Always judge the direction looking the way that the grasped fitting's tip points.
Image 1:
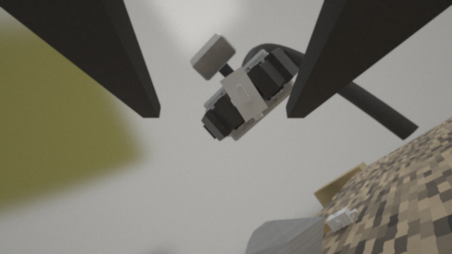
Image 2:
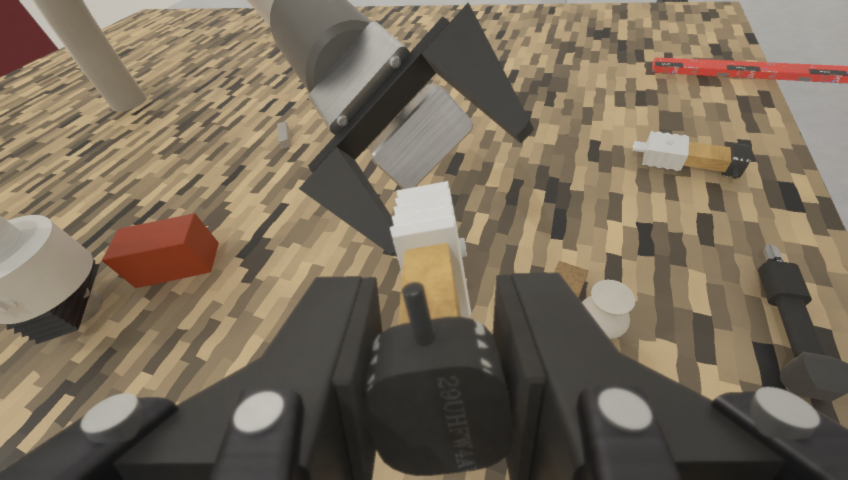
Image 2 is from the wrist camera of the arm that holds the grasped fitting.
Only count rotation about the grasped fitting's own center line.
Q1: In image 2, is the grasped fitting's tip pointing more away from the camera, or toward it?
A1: away

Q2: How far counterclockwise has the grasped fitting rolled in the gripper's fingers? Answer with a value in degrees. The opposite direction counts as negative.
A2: 9
